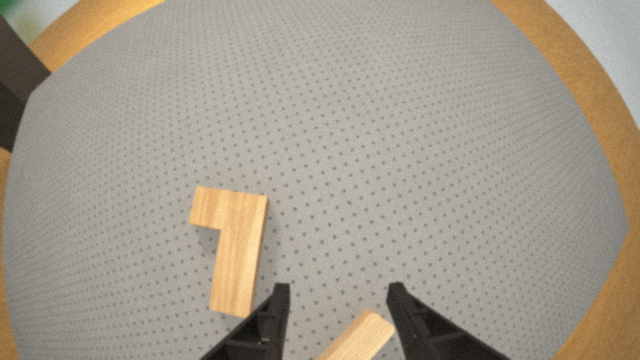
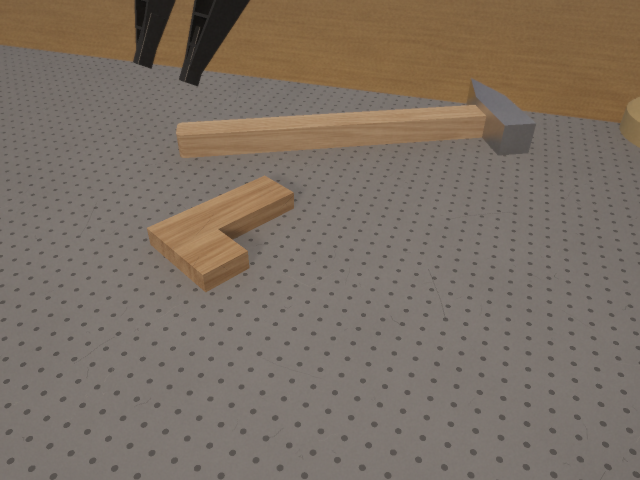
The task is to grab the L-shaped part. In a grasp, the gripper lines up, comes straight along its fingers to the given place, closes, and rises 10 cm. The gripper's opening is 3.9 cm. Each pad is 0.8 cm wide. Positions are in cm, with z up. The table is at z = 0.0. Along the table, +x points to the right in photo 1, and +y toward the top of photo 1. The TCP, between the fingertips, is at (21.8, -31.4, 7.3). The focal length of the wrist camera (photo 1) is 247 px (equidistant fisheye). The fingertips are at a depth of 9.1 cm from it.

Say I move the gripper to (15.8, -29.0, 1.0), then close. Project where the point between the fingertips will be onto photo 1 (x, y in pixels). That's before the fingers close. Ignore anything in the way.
(241, 245)

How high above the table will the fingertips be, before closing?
1.0 cm

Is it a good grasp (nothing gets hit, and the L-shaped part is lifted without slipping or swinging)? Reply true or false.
true

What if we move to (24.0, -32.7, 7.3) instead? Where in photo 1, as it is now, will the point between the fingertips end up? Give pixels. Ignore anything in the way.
(392, 321)

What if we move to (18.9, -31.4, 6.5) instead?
(269, 291)

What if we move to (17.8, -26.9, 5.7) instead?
(254, 197)

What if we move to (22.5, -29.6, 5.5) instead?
(349, 252)
